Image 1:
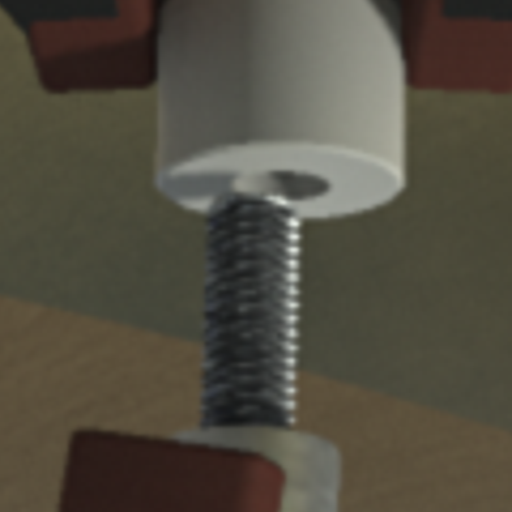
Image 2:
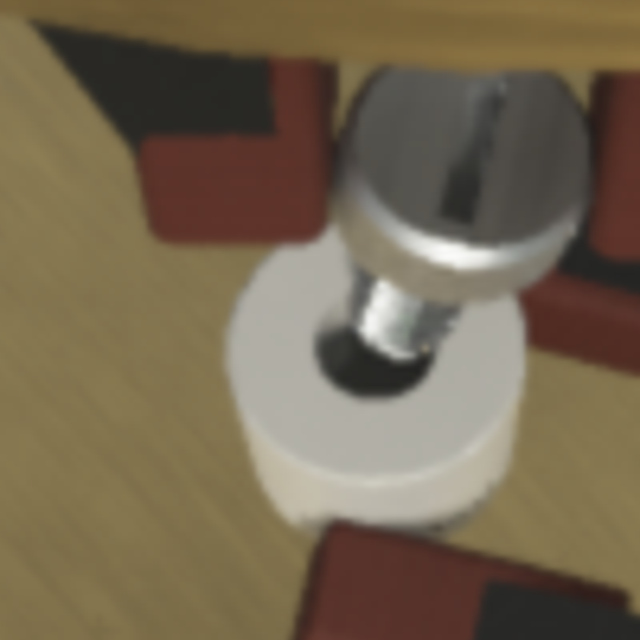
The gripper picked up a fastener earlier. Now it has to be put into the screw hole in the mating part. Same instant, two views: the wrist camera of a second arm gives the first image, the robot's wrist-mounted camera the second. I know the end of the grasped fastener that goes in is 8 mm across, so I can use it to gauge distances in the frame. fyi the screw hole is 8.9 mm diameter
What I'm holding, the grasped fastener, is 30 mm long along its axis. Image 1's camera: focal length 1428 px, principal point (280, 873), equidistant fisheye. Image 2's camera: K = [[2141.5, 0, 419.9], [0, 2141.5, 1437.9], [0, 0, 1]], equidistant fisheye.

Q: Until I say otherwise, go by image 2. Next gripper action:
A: Swing the fastener's back end 8° left, pivoting on its tip. Move the fastener 2.0 mm left and 1.9 mm towards the camera. Then guide it straight in.
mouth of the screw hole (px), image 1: (280, 186)
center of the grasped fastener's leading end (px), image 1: (252, 209)
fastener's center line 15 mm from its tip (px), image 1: (248, 369)
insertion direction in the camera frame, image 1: [0.00, -0.99, -0.17]
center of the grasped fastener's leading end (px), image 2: (402, 307)
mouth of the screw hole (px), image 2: (375, 344)
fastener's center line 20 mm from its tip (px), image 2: (446, 206)
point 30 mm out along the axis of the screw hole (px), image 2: (364, 185)
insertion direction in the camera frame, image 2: [0.00, -0.18, 0.98]
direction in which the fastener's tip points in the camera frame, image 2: [-0.14, -0.19, 0.97]
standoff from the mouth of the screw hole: 2.6 mm
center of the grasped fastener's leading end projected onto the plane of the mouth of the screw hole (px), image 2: (402, 318)
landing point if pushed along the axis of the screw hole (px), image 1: (252, 181)
